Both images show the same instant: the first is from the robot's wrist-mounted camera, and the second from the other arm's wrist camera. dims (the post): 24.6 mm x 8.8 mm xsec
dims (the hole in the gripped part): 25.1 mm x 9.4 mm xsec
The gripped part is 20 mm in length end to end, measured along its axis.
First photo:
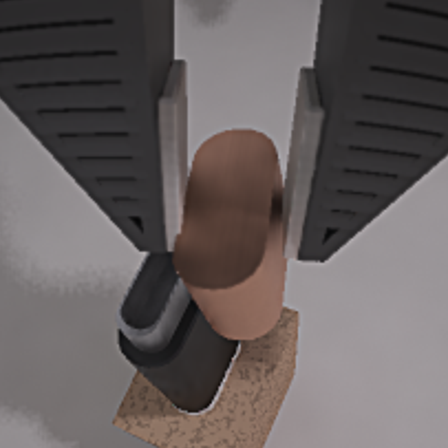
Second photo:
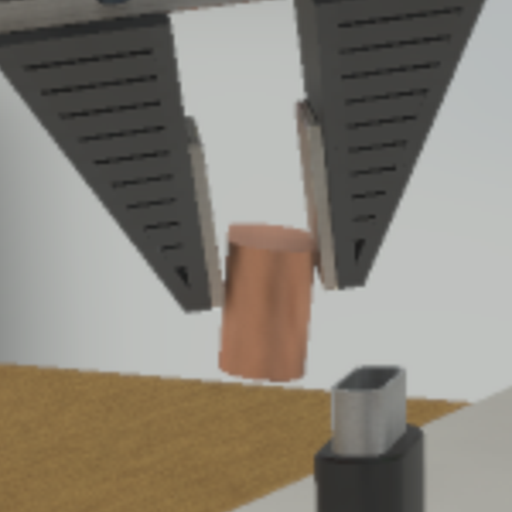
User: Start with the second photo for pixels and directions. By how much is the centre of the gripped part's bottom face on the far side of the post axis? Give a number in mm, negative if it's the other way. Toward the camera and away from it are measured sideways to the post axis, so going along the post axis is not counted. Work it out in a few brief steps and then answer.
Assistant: The second photo: lower end at [261, 361], post at [369, 378]
The first photo: lower end at [250, 264], post at [157, 277]
Let g be the gap along the axis, d the offset away from the second photo's camera, and s the offset to the right in the second photo
s ≈ -17.5 mm
In the second photo it looks 2.8 mm out along the axis: 0.98 g + 0.18 d + 0.01 s = 2.8
In the first photo it looks -5.6 mm out along the axis: 0.47 g - 0.69 d + 0.54 s = -5.6
Solving: g = 3.6 mm, d = -3.1 mm
So: -3.1
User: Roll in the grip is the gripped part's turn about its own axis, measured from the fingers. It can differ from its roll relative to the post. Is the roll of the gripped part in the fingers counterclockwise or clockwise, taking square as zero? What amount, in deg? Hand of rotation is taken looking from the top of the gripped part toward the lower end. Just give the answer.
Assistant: Clockwise, 5°
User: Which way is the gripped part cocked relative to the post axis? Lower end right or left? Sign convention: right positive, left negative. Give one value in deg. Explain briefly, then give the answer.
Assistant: Lower end at [261, 361]
10 mm back along its center line: [266, 299]
If it were straight, that would be at [258, 298]
The difference has a component of 7.5 px right
At about 6.33 px/mm, that's 7.5 / 6.33 = 1.2 mm
Its top leans asin(1.2 / 10) = 7° that way, so its lower end points left
So: -7
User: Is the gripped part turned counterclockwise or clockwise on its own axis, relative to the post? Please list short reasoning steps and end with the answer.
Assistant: Across its lower end, its midline runs from [219, 358] to [302, 365]
Matched to the post, that would run from [220, 355] to [301, 367]
So it's rolled about 16° counterclockwise
So: Counterclockwise
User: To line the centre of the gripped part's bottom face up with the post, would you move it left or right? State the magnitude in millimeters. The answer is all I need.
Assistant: Right, 17.5 mm
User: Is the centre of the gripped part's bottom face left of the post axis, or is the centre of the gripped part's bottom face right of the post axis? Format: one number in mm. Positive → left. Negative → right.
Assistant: 17.5
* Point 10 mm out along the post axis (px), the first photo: [144, 253]
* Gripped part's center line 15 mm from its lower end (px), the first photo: [233, 218]
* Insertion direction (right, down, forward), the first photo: [0.09, 0.30, 0.95]
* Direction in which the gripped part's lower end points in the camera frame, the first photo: [0.20, 0.34, 0.92]
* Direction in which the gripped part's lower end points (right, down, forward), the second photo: [-0.11, 0.93, 0.34]
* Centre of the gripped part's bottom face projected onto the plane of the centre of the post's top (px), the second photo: [261, 383]
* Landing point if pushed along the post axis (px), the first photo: [251, 272]
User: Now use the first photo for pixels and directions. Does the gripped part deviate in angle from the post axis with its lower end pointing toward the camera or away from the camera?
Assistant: Toward
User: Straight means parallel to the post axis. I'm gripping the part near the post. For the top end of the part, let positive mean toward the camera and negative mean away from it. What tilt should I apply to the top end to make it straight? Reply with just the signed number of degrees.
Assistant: 5
